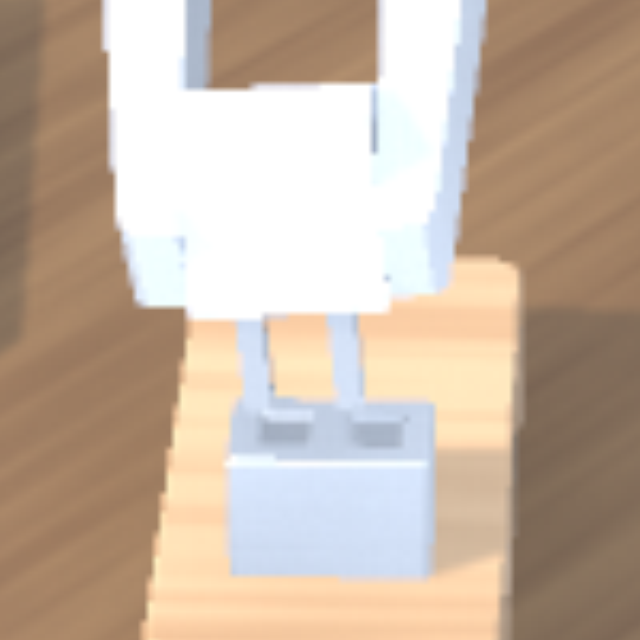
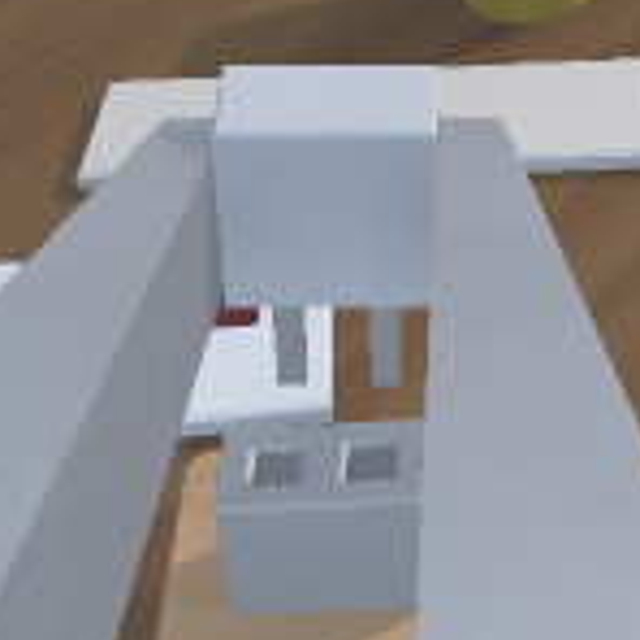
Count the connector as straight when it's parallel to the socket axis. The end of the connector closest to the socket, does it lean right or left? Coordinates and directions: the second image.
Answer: It leans left.

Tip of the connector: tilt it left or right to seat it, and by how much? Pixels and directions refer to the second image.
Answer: Right by 4°

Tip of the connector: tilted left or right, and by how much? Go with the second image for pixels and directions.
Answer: Left by 4°

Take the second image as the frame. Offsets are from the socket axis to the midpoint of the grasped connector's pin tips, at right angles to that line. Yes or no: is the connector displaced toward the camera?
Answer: No

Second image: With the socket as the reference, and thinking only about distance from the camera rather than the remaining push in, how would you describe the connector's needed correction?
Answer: Closer to the camera

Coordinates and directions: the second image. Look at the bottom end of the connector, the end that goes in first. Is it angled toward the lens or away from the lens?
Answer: away

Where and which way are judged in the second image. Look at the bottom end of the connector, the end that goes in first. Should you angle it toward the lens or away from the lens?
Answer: toward

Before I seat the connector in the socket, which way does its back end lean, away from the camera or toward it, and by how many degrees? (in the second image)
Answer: Toward the camera, by 4 degrees.

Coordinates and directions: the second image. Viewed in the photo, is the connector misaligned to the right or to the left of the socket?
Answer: Right

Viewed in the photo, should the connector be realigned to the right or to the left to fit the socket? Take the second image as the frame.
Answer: Left
